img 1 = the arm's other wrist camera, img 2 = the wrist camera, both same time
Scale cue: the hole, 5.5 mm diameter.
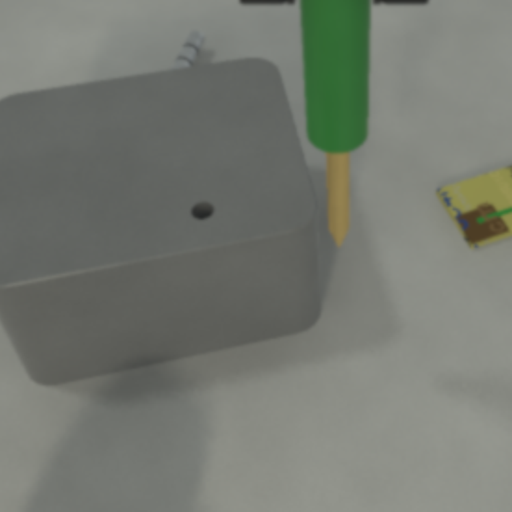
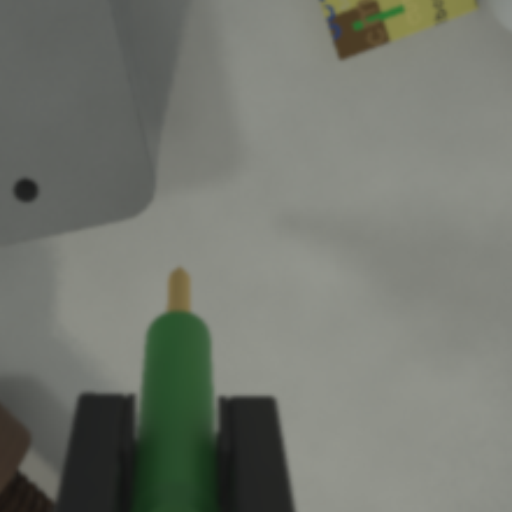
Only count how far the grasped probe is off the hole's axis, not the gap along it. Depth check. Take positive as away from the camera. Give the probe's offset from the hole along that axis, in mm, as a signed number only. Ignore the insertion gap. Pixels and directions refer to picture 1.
-19.9

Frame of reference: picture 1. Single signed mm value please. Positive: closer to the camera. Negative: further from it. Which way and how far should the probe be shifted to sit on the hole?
-19.9

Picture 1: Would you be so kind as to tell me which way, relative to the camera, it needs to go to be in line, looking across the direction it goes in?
Away from the camera

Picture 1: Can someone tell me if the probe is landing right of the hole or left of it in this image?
It's landing right of it.

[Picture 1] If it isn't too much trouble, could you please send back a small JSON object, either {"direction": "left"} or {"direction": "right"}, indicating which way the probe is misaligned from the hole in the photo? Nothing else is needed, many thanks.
{"direction": "right"}

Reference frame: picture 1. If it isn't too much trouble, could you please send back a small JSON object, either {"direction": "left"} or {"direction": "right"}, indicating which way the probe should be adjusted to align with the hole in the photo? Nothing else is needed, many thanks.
{"direction": "left"}
